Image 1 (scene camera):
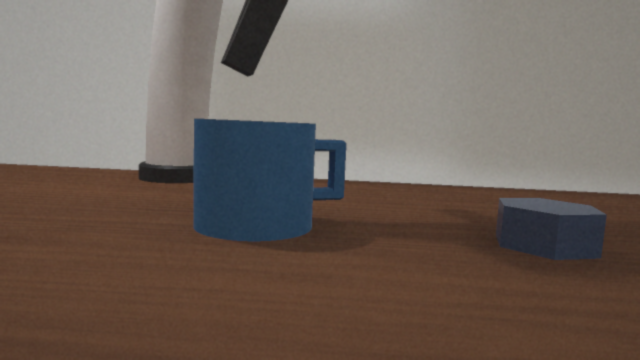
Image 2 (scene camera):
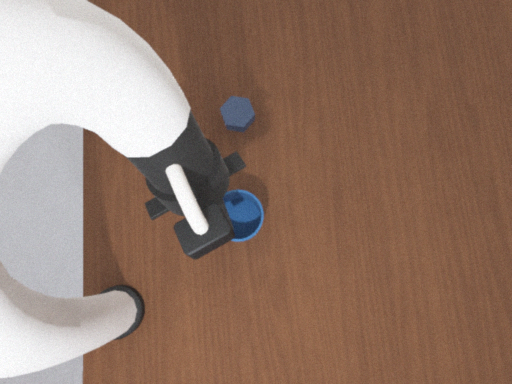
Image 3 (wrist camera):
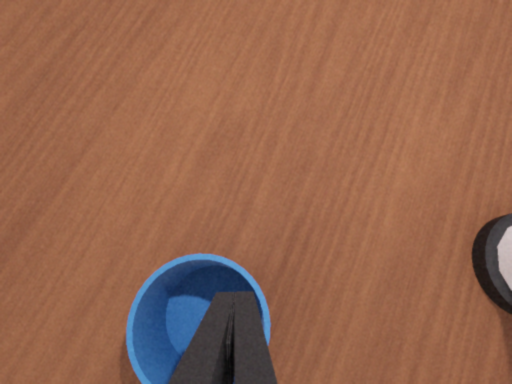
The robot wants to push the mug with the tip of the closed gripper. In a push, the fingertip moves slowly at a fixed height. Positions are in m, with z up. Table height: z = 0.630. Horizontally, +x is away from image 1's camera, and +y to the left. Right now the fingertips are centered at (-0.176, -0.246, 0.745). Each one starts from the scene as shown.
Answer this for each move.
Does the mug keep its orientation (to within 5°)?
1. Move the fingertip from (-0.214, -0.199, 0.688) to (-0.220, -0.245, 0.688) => No.
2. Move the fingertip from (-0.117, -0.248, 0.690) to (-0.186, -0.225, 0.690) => No.
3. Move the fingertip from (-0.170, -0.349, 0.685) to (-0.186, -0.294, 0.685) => Yes.
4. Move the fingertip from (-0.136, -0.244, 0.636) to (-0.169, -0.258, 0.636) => Yes.
